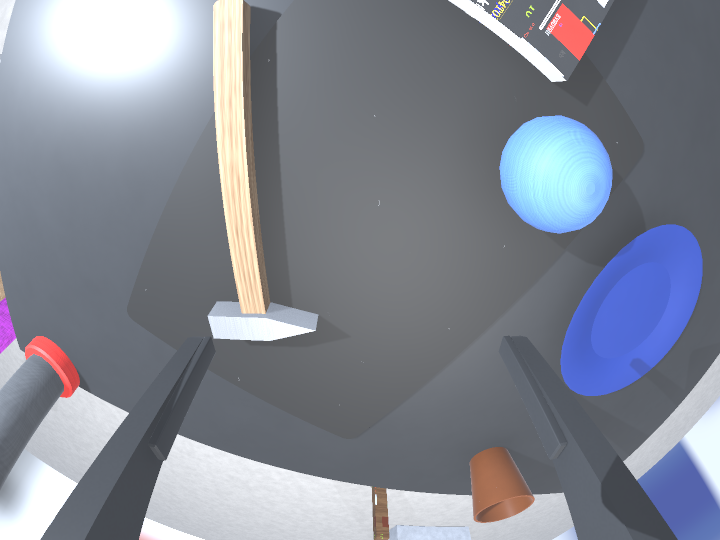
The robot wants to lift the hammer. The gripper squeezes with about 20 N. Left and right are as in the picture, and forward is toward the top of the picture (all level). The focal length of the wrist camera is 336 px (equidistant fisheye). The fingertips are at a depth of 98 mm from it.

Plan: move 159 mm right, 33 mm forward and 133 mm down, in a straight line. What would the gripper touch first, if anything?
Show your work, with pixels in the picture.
Path of the gripper's tip: [357, 348] to [576, 179]
Height above the table: 142 mm to 9 mm
After 127 mm, a finger hits the ball at [599, 213].
Answer: The ball
